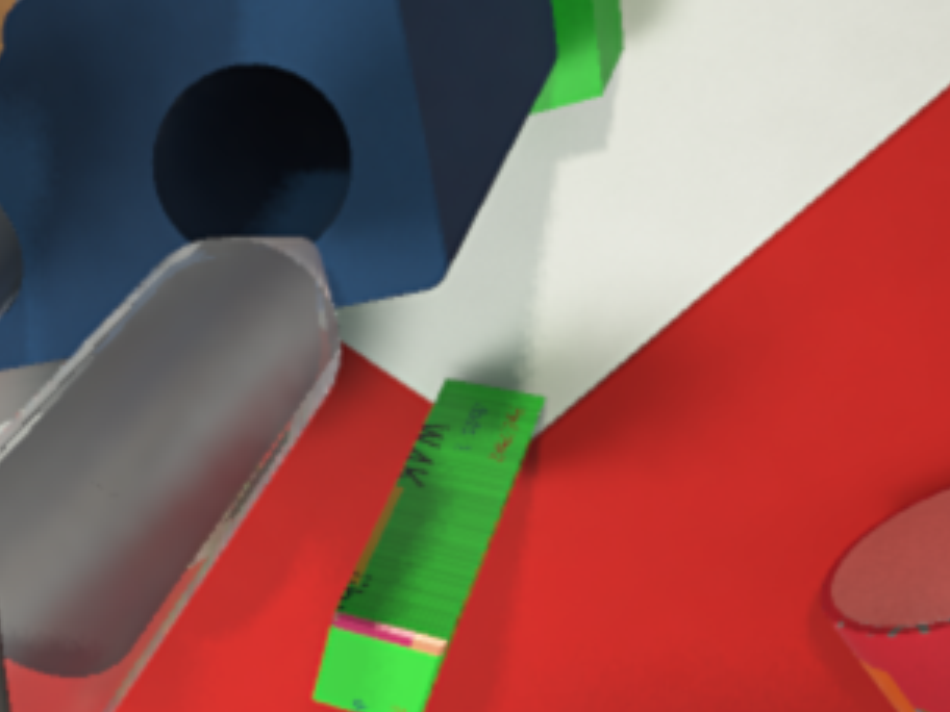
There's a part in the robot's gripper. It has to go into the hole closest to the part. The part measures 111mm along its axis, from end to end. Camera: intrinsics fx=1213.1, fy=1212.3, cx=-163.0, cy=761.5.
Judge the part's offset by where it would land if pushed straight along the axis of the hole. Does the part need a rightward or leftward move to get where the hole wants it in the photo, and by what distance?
Leftward, 9.9 mm
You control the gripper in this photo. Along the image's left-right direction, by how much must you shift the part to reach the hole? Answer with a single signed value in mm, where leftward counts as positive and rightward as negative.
+9.9 mm
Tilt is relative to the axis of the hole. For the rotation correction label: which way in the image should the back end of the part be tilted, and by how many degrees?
Right, 4°
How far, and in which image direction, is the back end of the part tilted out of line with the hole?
4° to the left
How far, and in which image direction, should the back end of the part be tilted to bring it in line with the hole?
4° to the right
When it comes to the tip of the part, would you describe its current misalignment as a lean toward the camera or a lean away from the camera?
Away
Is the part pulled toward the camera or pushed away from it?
pushed
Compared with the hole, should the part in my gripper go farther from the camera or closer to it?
It should go closer to the camera.
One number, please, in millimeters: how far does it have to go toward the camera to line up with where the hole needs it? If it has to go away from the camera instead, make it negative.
+1.7 mm
